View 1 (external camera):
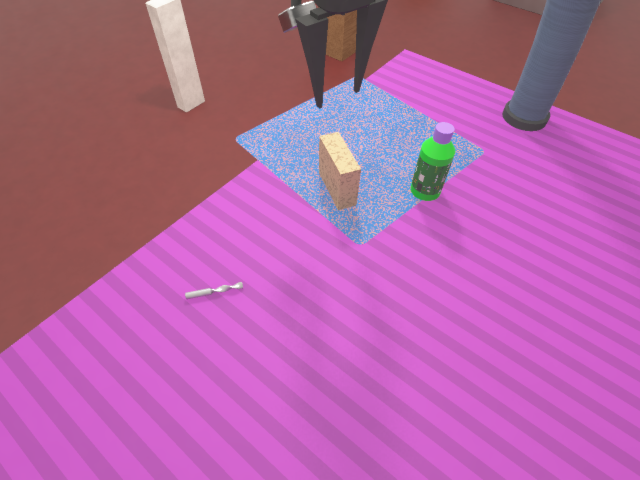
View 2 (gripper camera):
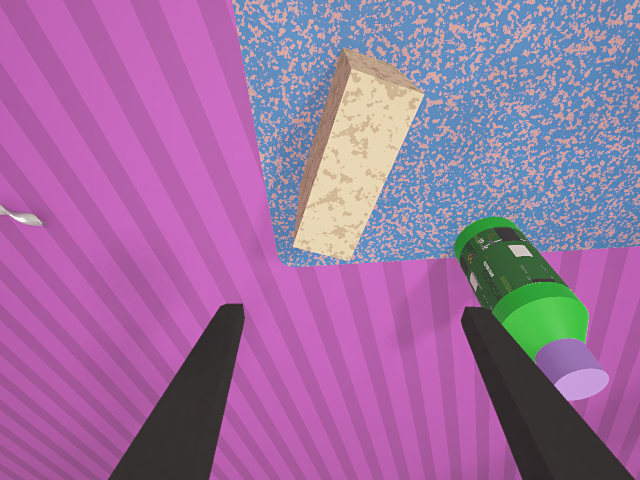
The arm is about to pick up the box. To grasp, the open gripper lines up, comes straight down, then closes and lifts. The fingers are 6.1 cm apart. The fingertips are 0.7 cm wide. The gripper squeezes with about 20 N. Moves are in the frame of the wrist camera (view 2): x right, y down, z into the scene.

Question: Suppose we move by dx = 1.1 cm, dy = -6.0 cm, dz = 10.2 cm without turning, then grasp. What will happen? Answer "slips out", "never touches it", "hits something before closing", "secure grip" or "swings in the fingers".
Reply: secure grip
